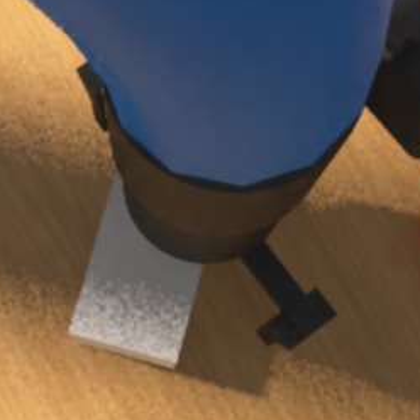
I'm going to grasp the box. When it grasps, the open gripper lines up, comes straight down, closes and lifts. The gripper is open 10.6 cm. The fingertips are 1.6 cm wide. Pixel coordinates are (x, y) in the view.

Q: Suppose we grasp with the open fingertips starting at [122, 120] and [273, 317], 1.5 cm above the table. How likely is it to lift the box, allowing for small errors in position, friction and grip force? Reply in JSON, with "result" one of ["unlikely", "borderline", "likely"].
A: {"result": "unlikely"}
